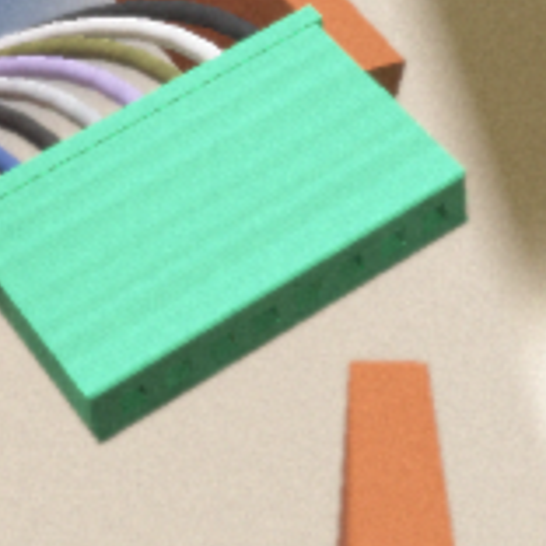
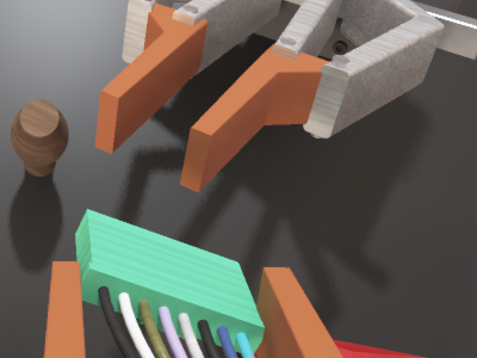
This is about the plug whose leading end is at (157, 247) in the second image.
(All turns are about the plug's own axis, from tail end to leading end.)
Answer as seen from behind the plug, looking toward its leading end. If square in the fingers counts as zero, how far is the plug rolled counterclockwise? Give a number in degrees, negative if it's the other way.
-20
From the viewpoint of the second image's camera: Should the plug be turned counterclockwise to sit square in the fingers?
yes
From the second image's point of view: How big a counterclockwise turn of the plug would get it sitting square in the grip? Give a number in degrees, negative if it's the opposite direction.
20
